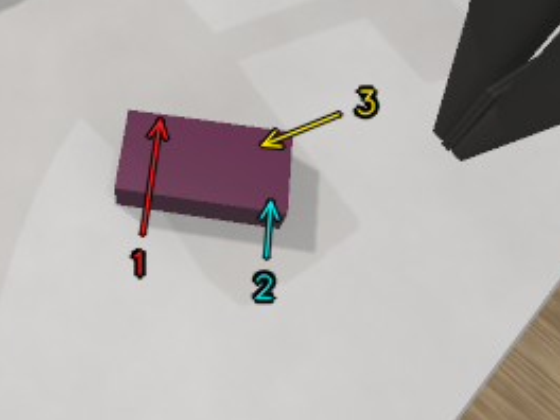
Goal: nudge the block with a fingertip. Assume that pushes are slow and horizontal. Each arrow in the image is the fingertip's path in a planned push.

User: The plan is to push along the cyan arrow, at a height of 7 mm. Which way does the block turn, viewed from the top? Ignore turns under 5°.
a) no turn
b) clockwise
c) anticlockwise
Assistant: c
